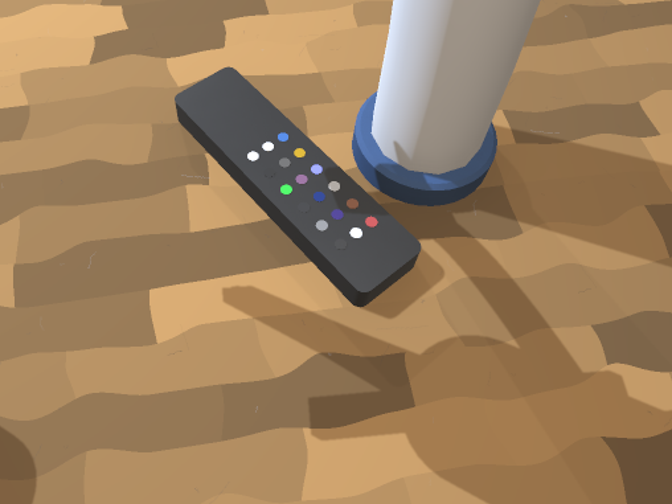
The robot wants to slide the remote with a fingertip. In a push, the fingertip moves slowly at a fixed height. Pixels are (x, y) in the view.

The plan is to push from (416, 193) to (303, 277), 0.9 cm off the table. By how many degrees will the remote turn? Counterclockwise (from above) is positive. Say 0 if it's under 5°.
-35
